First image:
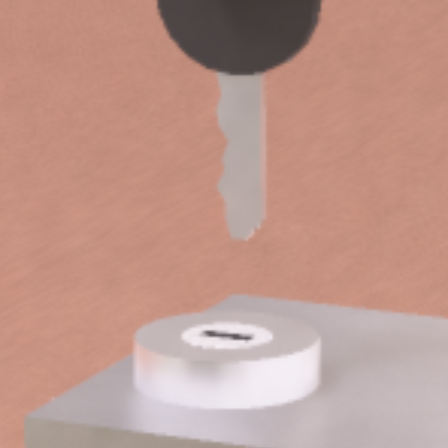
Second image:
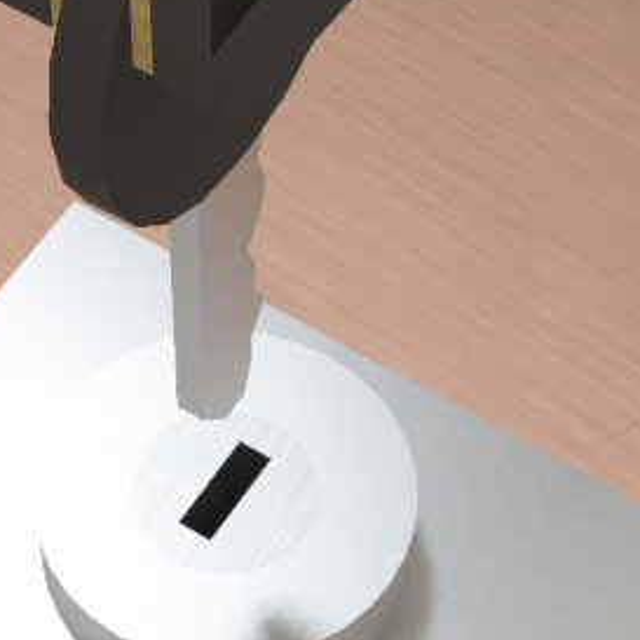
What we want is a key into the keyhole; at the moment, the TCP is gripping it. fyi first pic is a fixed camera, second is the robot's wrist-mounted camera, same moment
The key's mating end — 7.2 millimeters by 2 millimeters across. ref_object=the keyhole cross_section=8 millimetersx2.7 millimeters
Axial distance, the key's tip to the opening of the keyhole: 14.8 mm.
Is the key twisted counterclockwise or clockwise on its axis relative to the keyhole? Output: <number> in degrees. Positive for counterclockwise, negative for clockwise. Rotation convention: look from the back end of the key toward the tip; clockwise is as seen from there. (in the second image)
+1

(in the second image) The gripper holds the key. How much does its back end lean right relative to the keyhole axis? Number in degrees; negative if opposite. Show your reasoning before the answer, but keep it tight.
Tip at [222, 399]
20 mm back along its center line: [219, 195]
If it were straight, that would be at [222, 198]
The difference has a component of 2.7 px left
At about 18.26 px/mm, that's 2.7 / 18.26 = 0.1 mm
Its back end leans asin(0.1 / 20) = 0° that way
=> 0

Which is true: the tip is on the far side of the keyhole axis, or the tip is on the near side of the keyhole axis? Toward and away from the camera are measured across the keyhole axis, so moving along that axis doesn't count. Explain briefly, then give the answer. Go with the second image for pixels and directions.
The second image: tip at [222, 399], keyhole at [225, 490]
The first image: tip at [241, 237], keyhole at [226, 335]
Let g be the gap along the axis, d the offset away from the second image's camera, and s the offset to the right in the second image
s ≈ -0.2 mm
In the second image it looks 5.7 mm out along the axis: 0.51 g + 0.86 d = 5.7
In the first image it looks 14.3 mm out along the axis: 0.96 g - 0.04 d + 0.27 s = 14.3
Solving: g = 14.9 mm, d = -2.2 mm
=> Near side

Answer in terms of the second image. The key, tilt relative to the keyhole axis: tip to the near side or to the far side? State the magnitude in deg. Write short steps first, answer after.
If it were straight, the key would be seen about 33° from end-on
It's seen about 34° from end-on
Its back end leans 34 - 33 = 1° to the far side, so its tip points to the near side
=> 1 degree to the near side
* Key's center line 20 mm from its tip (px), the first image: [239, 102]
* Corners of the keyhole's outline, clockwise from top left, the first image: [198, 335], [205, 330], [255, 336], [248, 341]
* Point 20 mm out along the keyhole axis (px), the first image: [226, 203]
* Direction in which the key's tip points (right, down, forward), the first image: [-0.02, 0.95, 0.32]
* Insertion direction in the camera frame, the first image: [-0.03, 0.95, 0.31]
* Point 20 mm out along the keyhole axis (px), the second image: [226, 323]
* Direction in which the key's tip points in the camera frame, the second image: [0.02, 0.43, 0.90]
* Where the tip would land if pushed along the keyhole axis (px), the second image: [221, 517]
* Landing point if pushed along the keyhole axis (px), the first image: [241, 335]
